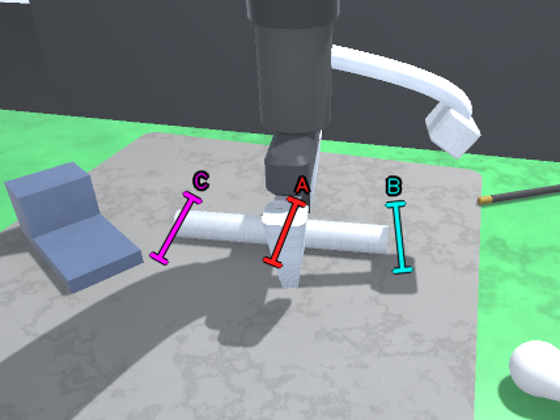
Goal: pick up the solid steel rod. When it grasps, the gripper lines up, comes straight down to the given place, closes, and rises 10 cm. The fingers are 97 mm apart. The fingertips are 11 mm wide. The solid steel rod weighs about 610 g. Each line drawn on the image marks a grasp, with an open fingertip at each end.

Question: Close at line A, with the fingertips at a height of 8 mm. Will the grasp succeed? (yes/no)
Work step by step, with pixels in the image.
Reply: Open fingertips: [272, 262] and [296, 201]
Way in: clear.
The fingers overlap it by 16 mm from their tips.
Width at the pads: 23 mm
Once gripped, the pads press on it head-on.
Weight: about 610 g
Center of mass: [280, 231], 3 mm horizontally from the middle of where it's gripped
The pads can hold that.
Answer: yes
